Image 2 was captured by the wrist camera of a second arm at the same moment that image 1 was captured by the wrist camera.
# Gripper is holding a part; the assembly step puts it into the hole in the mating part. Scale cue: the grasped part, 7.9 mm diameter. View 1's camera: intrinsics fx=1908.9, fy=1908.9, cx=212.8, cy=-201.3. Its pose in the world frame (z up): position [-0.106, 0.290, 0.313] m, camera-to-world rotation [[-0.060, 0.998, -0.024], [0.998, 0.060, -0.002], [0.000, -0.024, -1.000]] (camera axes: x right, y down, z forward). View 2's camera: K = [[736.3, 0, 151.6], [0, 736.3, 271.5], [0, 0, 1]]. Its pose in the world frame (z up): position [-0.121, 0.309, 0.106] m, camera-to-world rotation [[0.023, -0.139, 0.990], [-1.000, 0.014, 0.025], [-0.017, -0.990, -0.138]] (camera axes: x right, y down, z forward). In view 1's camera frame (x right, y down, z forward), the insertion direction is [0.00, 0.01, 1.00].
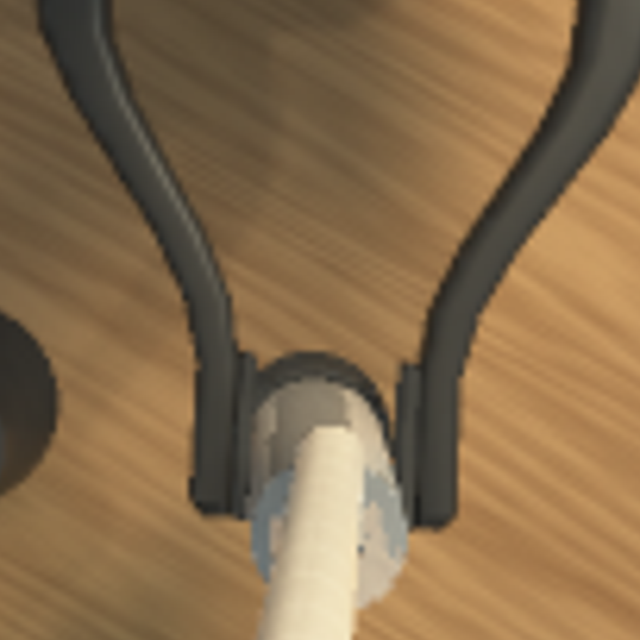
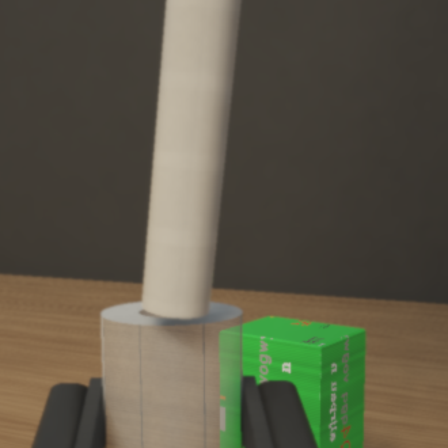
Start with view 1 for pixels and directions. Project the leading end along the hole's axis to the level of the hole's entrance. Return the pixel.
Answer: (329,454)
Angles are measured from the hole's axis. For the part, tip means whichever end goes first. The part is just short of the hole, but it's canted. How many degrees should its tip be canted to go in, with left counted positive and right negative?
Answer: +4°
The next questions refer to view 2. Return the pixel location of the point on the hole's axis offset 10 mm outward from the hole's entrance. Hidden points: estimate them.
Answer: (170,235)
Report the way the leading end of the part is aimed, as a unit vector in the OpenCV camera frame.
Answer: [-0.08, 0.97, 0.22]
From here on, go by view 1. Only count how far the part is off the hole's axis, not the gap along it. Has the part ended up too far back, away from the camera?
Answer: No
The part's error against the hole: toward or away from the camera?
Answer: Toward
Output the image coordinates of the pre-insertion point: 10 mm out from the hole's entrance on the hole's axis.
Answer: (334,570)
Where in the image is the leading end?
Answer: (330,460)
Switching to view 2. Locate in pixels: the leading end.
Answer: (175,308)
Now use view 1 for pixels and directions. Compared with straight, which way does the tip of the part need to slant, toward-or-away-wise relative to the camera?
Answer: Toward the camera
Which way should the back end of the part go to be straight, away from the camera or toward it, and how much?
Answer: Away from the camera, 7 degrees.
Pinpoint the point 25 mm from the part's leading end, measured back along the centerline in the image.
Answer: (322,516)
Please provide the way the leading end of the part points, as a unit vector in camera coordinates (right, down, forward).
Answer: [0.10, 0.11, 0.99]
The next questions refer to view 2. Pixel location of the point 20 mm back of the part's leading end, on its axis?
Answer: (191,136)
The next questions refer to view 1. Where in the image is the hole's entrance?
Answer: (329,536)
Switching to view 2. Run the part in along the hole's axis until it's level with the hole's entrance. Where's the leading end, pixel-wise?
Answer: (175,326)
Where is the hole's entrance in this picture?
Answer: (171,311)
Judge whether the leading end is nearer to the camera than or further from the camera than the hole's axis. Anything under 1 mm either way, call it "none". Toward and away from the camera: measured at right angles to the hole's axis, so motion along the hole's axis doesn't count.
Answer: nearer
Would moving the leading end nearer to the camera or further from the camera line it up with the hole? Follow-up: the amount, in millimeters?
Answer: 9.6 mm further
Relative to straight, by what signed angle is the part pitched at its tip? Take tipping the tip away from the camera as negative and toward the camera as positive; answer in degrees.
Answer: -5°
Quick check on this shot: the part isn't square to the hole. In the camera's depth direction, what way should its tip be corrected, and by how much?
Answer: Toward the camera, 5°
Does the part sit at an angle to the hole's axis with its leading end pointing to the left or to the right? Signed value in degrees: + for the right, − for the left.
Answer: -6
